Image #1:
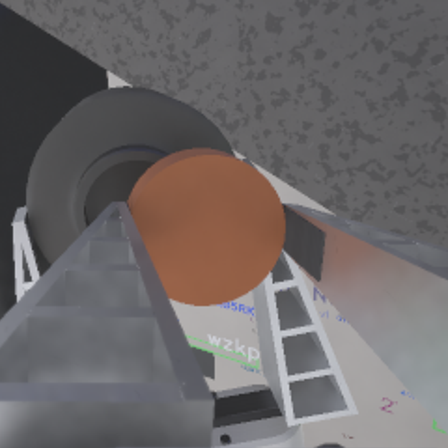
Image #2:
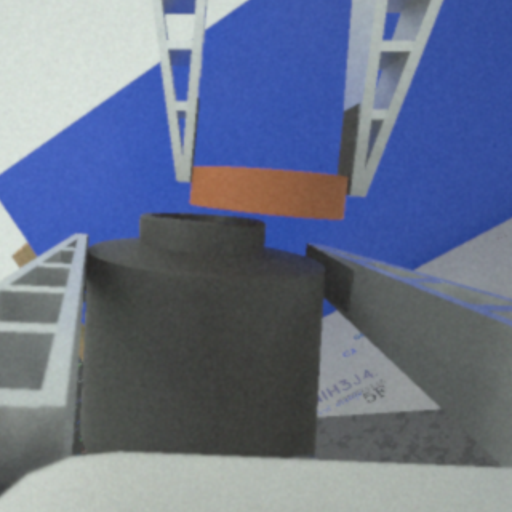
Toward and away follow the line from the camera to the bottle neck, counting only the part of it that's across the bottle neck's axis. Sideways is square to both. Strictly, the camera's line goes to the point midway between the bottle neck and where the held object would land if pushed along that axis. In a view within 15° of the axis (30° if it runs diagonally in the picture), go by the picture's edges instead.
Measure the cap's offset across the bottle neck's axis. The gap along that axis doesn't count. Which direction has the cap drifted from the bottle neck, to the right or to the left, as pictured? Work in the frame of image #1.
It has drifted to the right.

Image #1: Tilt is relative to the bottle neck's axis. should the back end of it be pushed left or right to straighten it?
left

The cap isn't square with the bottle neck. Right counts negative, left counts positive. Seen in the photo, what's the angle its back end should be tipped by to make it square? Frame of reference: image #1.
2°

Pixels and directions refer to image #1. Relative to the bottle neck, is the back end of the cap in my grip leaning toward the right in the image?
Yes

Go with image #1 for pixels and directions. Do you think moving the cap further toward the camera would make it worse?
No

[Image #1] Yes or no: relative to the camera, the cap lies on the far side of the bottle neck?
Yes

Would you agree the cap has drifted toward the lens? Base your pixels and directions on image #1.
No
